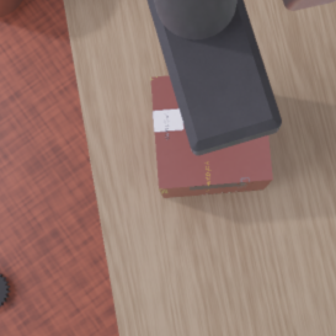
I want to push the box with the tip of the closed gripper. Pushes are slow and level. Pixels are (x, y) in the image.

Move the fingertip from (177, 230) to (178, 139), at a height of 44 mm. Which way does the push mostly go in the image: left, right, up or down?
up

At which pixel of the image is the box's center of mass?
(209, 136)

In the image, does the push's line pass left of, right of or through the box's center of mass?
Left of it

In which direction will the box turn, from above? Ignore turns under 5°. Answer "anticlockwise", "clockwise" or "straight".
clockwise
